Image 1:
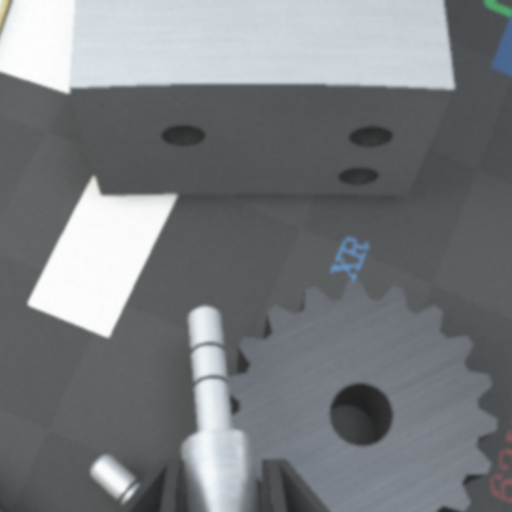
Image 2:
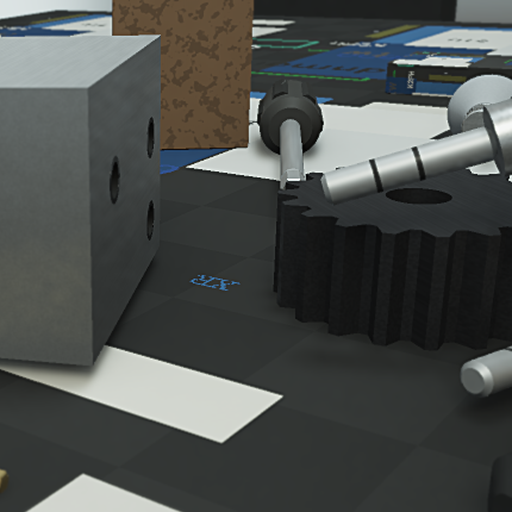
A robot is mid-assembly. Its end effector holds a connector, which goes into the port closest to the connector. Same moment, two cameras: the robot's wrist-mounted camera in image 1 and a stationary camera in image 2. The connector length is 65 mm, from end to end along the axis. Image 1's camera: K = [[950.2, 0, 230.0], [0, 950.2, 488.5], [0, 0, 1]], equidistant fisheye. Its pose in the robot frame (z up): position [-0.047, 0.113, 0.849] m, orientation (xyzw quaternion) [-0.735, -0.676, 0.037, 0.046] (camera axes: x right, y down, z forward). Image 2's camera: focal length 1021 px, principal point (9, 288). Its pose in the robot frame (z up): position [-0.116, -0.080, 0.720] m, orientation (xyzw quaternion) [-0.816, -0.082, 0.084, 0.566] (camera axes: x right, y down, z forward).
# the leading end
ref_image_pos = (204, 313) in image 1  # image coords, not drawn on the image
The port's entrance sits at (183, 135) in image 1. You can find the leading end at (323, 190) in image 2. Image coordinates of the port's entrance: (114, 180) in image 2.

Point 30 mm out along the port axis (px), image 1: (182, 267)
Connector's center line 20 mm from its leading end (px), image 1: (212, 399)
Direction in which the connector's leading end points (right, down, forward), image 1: [-0.09, -0.90, 0.42]
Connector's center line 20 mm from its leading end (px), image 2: (435, 158)
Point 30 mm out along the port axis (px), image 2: (273, 185)
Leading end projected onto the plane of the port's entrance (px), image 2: (119, 183)
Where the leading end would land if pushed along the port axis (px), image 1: (203, 139)
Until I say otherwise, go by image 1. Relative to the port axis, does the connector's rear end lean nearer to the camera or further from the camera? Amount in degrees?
18.3° nearer
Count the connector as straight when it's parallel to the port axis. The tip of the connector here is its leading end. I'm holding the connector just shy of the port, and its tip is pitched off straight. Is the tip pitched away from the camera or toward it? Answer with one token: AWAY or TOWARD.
AWAY
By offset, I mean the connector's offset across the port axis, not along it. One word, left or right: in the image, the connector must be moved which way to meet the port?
left
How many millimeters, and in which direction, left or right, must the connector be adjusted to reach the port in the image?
4 mm, left
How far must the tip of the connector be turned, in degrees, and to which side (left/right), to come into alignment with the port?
4.0 degrees, right
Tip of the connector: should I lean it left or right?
Right.
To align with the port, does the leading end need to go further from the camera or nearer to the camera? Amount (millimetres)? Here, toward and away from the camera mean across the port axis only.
2 mm nearer
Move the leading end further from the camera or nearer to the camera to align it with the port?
Nearer
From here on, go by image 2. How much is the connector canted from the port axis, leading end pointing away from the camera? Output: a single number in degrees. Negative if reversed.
0.1
